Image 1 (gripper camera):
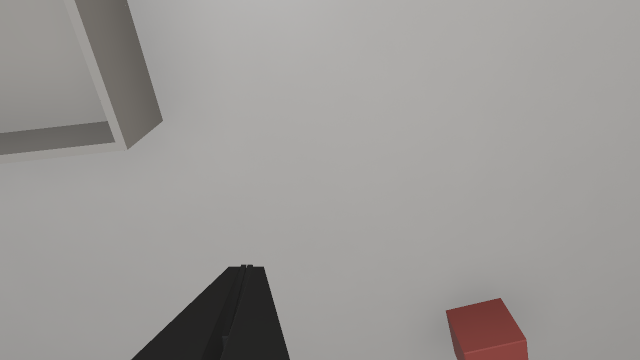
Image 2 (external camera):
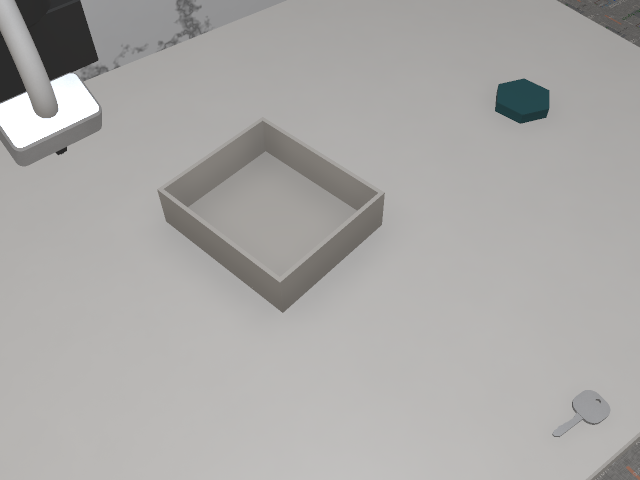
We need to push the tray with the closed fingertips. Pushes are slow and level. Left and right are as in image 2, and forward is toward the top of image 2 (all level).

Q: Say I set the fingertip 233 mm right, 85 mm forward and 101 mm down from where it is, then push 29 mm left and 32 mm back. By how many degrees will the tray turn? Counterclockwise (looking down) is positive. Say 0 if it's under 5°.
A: -9
